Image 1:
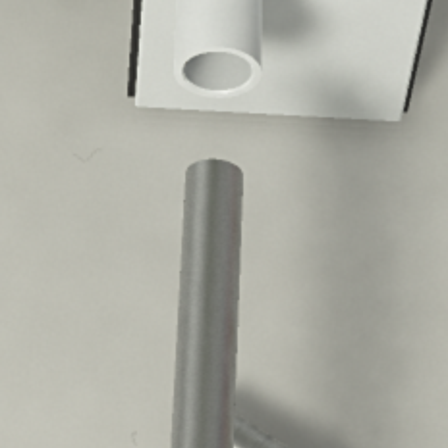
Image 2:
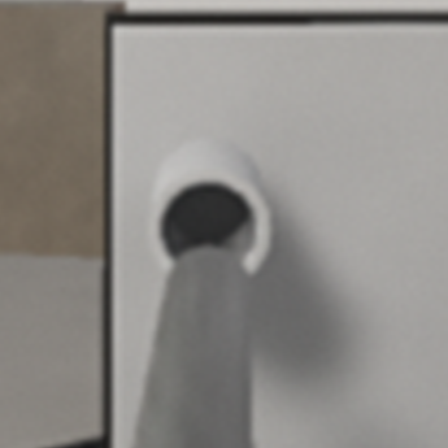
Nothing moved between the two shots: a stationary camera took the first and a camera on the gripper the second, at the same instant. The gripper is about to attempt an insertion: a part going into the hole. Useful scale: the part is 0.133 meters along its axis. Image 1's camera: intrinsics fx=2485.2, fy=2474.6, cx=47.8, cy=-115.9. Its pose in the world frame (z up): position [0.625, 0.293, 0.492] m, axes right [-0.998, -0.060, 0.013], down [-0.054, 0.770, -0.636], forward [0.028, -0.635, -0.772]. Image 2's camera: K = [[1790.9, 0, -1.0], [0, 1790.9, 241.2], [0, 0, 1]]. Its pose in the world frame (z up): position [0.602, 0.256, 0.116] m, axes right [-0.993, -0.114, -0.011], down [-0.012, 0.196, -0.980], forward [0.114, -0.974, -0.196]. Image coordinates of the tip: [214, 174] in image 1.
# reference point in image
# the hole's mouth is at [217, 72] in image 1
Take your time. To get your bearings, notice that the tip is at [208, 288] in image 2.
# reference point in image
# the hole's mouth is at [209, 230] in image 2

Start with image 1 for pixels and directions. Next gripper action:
Shift the part 4 mm closer to the camera. Then push it straight in.

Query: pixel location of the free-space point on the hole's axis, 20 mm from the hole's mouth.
[216, 152]

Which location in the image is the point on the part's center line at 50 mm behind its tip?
[204, 393]

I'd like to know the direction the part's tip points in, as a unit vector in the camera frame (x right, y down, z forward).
[0.08, -0.77, 0.63]

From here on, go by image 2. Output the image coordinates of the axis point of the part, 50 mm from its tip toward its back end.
[198, 389]

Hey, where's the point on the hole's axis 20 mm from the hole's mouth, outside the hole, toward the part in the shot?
[209, 257]

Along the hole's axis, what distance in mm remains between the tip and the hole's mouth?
23 mm

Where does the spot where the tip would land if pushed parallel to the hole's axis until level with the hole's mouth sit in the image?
[208, 254]

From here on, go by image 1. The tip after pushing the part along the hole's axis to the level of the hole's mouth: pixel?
[216, 82]
